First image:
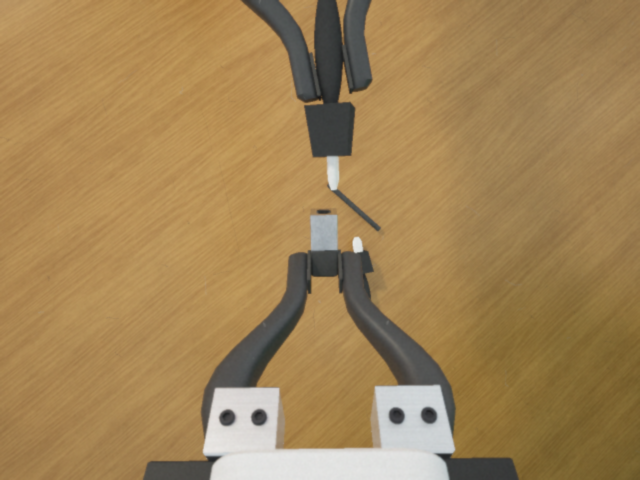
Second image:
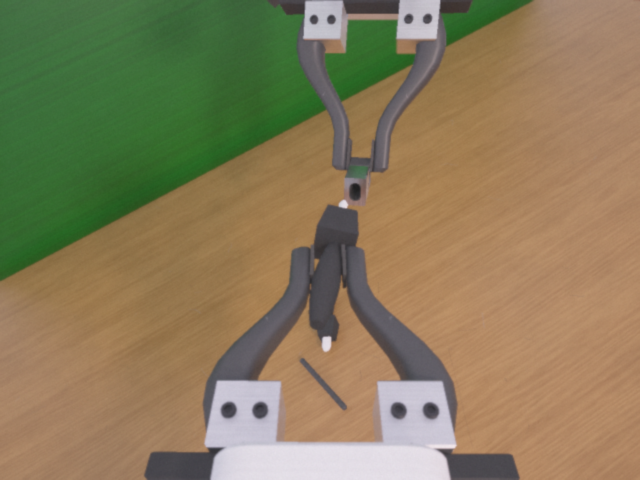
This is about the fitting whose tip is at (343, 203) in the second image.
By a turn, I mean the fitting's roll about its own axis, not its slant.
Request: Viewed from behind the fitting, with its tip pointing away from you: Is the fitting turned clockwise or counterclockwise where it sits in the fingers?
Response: Clockwise

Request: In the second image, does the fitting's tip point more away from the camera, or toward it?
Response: Away

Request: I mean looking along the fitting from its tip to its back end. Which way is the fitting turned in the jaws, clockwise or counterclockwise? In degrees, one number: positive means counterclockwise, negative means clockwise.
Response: 9

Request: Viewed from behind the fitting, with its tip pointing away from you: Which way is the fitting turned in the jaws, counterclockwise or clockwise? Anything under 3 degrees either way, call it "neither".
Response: Clockwise
